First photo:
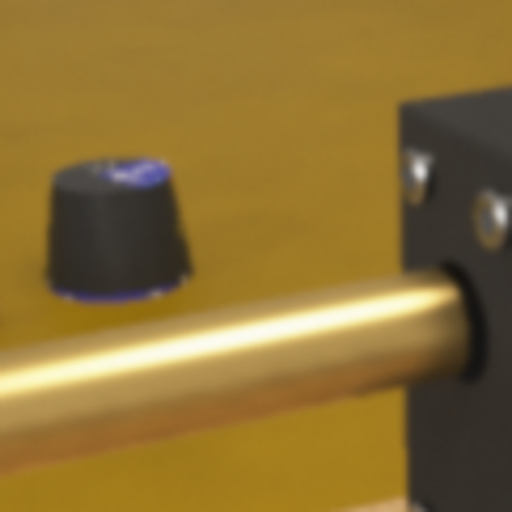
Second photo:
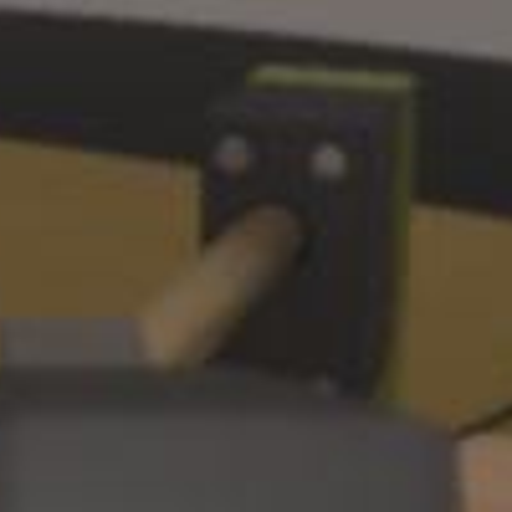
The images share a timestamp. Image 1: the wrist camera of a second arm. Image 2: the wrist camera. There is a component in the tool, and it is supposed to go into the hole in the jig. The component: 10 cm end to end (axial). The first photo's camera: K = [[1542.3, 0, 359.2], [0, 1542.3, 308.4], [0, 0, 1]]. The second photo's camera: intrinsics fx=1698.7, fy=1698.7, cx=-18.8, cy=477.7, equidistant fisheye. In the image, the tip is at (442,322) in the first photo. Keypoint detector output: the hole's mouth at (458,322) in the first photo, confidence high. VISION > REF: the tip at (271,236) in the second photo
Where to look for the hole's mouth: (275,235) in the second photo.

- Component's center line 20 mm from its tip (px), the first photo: (231,366)
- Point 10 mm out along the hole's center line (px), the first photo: (357,344)
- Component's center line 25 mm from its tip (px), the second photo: (226,282)
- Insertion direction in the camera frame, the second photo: [0.38, -0.37, 0.85]
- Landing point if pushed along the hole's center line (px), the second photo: (274,234)
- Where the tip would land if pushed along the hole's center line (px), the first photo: (457,319)
